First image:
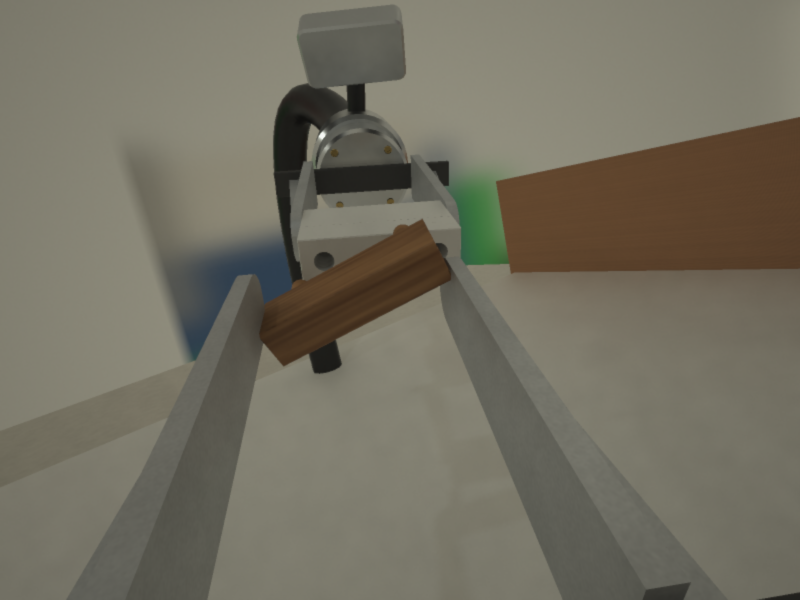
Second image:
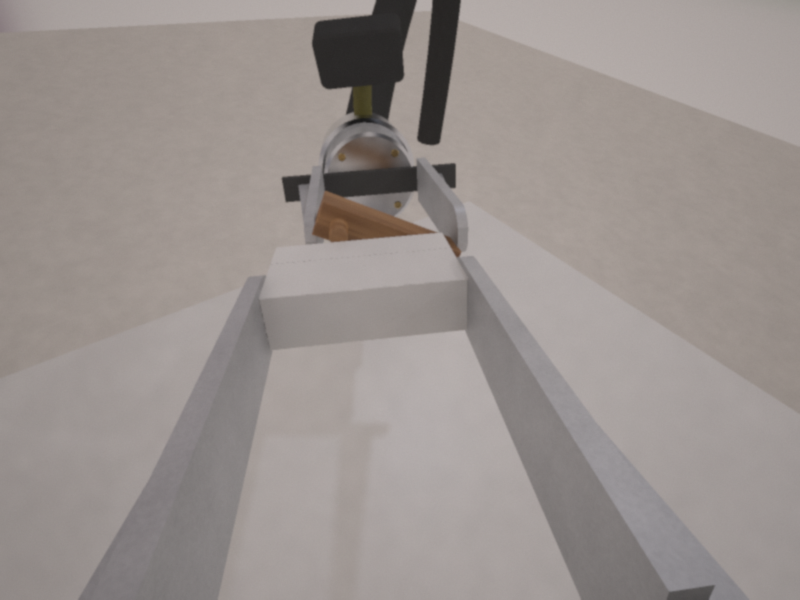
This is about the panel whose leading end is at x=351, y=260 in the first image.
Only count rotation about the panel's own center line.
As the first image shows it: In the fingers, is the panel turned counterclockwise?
yes
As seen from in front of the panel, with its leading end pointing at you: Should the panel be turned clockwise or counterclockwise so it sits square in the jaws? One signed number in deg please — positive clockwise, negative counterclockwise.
-25
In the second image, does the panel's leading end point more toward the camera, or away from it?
toward
